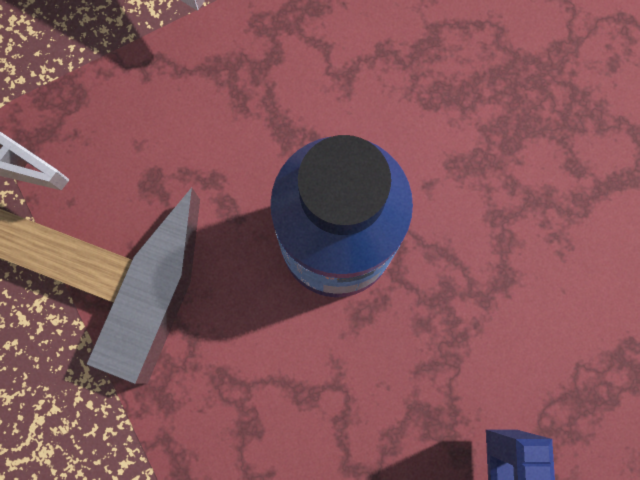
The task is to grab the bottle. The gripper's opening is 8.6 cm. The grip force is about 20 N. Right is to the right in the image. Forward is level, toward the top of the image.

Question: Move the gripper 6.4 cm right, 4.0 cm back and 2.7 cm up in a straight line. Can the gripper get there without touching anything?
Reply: Yes.
